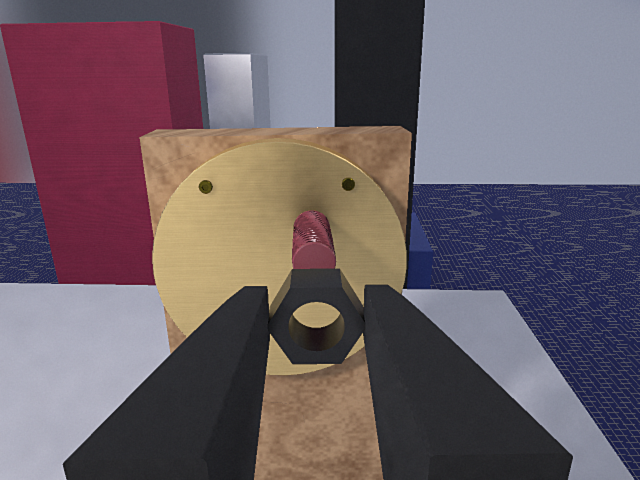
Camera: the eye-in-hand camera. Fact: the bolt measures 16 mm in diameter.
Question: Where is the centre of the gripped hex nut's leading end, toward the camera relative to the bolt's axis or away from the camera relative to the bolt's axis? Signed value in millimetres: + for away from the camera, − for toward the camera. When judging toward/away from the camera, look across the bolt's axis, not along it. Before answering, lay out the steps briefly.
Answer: Leading end at (316, 305), bolt at (314, 263)
Gap along the axis ≈ 18.2 mm
Pushed straight on, it lands at (314, 280)
Its miss has a component of 17.4 px away from the camera
Scale that way ≈ 2.6 px/mm
Offset = 17.4 / 2.6 = 6.7 mm
Final answer: +6.7
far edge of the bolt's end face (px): (315, 282)
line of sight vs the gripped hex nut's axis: 28°
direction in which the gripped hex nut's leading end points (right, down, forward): [-0.01, -0.36, 0.93]
